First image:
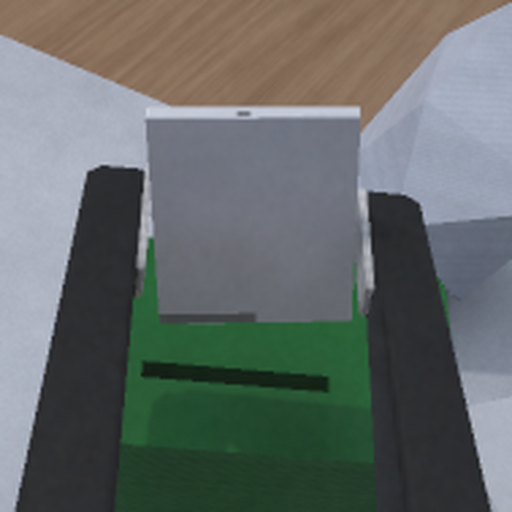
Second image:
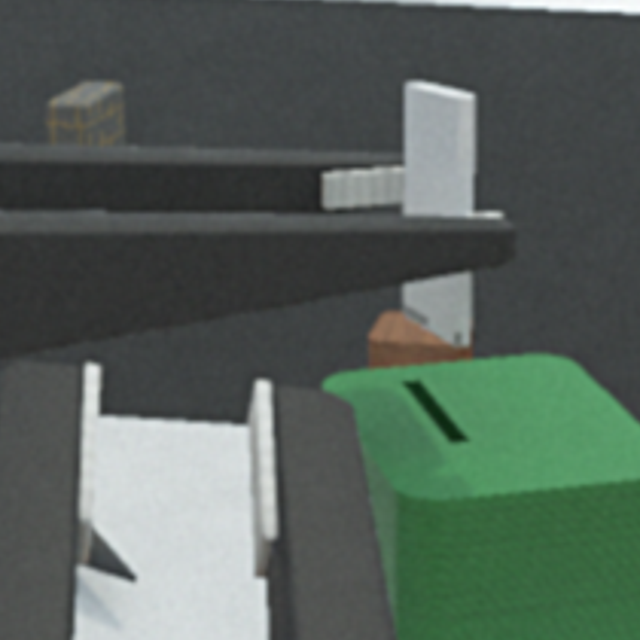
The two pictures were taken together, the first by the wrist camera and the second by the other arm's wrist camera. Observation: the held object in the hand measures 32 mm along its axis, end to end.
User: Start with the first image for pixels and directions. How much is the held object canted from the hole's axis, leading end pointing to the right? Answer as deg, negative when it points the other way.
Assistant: 8
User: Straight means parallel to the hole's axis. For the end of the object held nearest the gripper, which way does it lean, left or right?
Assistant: left
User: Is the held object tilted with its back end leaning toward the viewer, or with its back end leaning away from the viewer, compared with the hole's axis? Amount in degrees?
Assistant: away, 2 deg
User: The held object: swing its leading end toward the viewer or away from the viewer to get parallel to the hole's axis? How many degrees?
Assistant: away, 2 deg
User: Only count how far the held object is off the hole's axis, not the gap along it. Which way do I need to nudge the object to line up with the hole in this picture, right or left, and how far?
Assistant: Left, 1.1 mm
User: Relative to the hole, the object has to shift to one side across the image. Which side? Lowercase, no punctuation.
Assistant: left
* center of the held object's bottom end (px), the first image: (255, 317)
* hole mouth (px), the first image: (236, 376)
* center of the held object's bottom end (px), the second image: (435, 330)
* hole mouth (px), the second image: (434, 410)
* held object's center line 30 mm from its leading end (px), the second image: (438, 104)
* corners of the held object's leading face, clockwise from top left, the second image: (402, 315), (417, 315), (469, 346), (454, 346)
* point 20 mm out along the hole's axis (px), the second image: (435, 269)
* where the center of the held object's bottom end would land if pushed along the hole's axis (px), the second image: (434, 413)
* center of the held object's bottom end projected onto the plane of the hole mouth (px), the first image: (244, 378)
